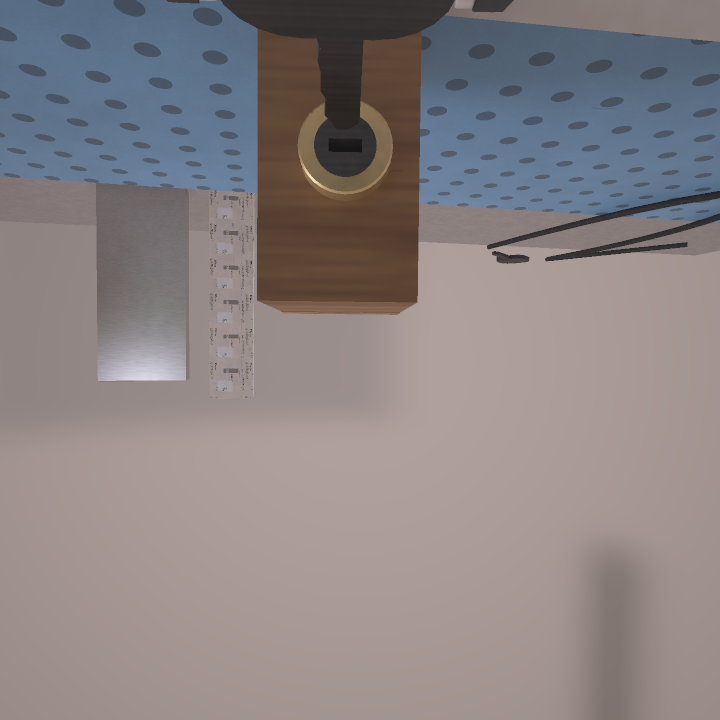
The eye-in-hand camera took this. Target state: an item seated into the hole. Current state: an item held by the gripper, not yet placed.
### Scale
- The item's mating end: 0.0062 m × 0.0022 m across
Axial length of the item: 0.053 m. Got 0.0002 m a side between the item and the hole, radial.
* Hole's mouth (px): (345, 145)
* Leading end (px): (341, 123)
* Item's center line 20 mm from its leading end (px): (339, 61)
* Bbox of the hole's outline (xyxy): [328, 138, 362, 152]
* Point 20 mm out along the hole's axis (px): (344, 94)
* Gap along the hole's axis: 9.1 mm
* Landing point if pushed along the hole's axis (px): (342, 143)
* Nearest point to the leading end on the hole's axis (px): (344, 124)
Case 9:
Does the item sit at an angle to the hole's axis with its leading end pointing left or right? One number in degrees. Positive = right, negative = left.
0.0
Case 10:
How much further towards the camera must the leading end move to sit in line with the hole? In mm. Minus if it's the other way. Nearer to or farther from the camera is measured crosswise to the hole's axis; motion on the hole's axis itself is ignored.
+0.3
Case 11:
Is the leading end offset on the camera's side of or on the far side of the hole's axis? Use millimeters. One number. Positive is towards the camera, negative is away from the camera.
-0.3
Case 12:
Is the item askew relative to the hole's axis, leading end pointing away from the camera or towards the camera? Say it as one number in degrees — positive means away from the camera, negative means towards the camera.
+1.0
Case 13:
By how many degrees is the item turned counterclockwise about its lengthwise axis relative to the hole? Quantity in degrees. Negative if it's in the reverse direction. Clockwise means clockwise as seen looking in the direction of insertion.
-0.3
